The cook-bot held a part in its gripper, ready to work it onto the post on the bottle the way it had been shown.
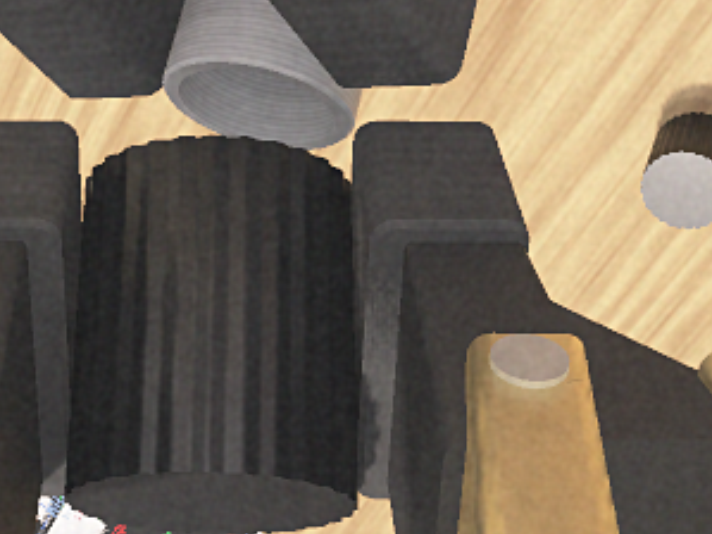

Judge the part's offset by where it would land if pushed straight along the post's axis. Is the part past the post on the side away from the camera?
No
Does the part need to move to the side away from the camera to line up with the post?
Yes
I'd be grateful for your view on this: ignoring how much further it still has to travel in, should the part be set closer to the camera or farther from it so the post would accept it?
farther
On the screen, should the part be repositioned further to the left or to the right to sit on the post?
It should be repositioned further to the right.
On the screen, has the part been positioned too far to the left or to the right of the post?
It has been positioned too far to the left.
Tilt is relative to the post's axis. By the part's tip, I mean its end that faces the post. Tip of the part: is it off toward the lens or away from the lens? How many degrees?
Away from the lens, 4°
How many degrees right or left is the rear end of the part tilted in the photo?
12° right.
